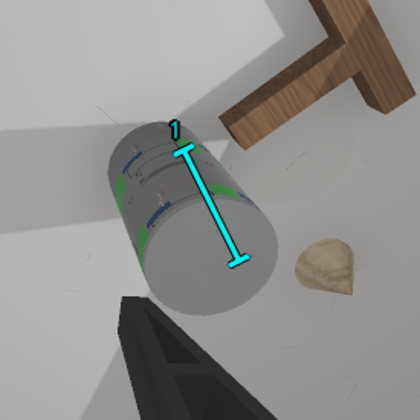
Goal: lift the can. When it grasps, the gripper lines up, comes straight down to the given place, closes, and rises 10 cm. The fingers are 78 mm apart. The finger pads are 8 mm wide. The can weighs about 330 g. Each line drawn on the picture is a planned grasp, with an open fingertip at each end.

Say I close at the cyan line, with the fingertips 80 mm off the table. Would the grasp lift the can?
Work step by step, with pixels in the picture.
Open fingertips: (183, 150) and (238, 260)
Way in: clear.
The fingers overlap it by 42 mm from their tips.
Width at the pads: 62 mm
Once gripped, the pads press on it about 15° from head-on.
Weight: about 330 g
Center of mass: (179, 207), 15 mm horizontally from the middle of where it's gripped
The pads can hold that.
Answer: Yes.
